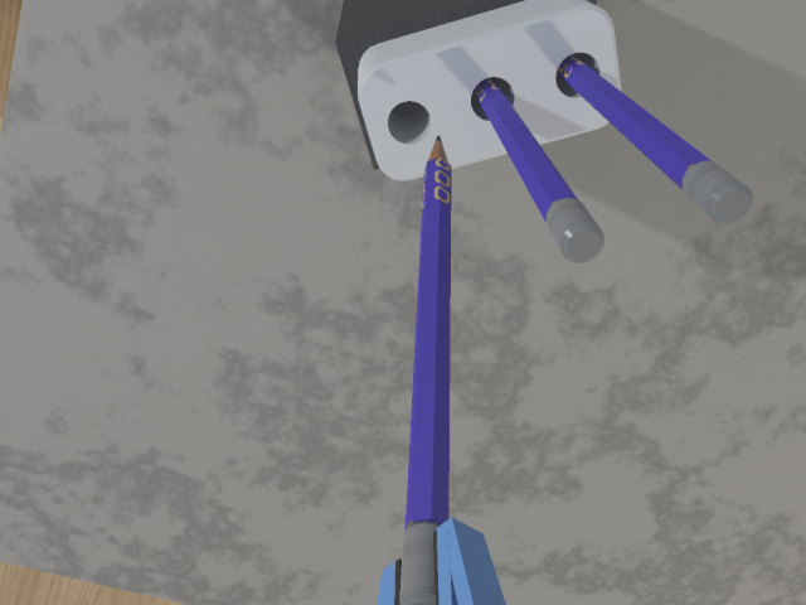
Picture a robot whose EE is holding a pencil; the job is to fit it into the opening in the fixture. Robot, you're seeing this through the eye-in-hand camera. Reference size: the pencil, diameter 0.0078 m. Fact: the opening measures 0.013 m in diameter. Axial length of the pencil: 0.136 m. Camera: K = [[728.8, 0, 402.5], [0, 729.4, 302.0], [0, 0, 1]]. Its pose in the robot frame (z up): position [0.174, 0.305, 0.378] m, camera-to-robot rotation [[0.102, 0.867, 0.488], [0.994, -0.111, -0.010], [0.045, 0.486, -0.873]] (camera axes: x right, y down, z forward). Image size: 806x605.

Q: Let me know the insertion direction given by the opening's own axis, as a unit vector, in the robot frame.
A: [0.00, 0.00, -1.00]
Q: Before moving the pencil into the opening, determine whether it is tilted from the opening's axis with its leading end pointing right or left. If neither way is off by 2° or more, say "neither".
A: right
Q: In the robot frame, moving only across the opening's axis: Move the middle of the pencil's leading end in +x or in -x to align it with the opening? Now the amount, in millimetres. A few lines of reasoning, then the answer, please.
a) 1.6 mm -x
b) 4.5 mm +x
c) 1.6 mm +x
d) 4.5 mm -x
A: Move right ≈ -7.4 mm, along [-0.15, 0.99, 0.00]
Move away from the camera ≈ -2.7 mm, along [0.99, 0.15, 0.00]
x: -7.4 × -0.15 + -2.7 × 0.99 = -1.6 mm
=> a
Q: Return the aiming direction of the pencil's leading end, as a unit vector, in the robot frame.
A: [-0.26, 0.12, -0.96]
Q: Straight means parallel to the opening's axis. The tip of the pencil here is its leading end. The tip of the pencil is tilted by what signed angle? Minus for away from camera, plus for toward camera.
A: +14°
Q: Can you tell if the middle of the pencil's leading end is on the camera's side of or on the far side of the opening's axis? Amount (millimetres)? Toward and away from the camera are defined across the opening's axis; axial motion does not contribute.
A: 2.7 mm to the far side
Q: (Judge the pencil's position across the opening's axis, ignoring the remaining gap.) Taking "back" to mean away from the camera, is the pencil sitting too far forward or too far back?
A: too far back
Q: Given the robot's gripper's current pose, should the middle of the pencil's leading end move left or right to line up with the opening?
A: left
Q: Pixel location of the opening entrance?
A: (409, 122)
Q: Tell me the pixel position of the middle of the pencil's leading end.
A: (438, 136)
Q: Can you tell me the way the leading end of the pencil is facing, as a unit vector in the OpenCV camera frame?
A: [0.05, -0.70, 0.71]
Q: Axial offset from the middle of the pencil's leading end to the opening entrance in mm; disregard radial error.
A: 11.7 mm
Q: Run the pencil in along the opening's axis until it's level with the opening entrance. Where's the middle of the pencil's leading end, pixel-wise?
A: (435, 125)
